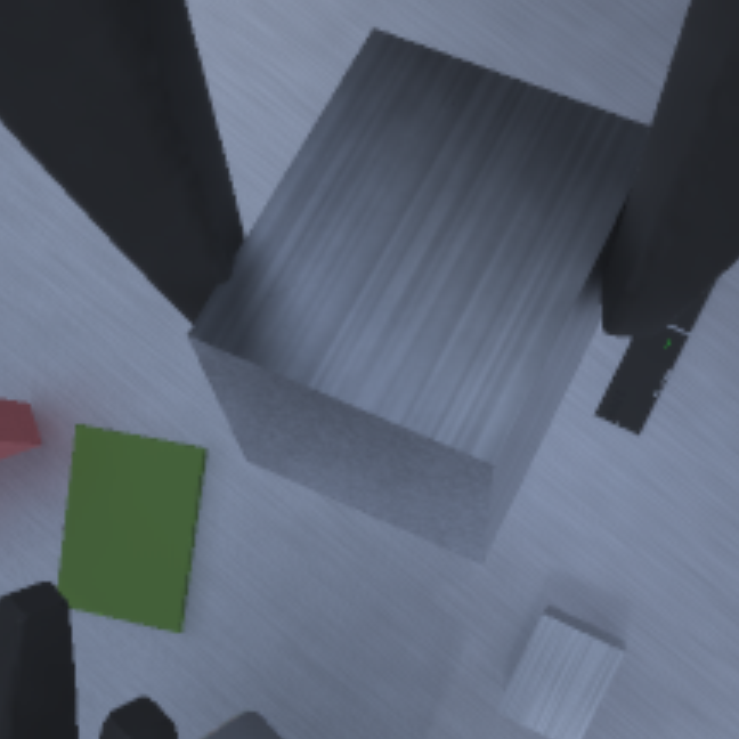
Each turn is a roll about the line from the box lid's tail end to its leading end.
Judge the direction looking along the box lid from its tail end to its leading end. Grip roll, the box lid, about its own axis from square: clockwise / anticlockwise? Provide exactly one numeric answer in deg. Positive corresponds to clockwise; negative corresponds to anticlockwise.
26
